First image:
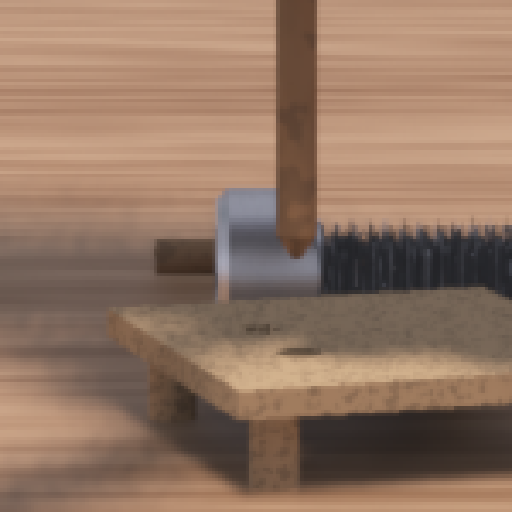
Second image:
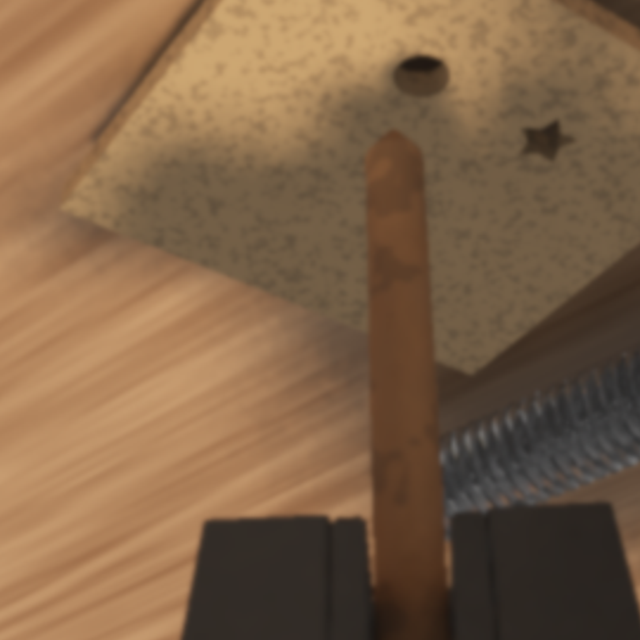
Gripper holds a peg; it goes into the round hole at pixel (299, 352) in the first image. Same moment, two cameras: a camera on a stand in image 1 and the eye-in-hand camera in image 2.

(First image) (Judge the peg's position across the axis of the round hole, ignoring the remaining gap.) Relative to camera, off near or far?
Near

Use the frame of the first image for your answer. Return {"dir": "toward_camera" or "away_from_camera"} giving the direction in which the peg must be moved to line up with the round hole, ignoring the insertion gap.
{"dir": "away_from_camera"}
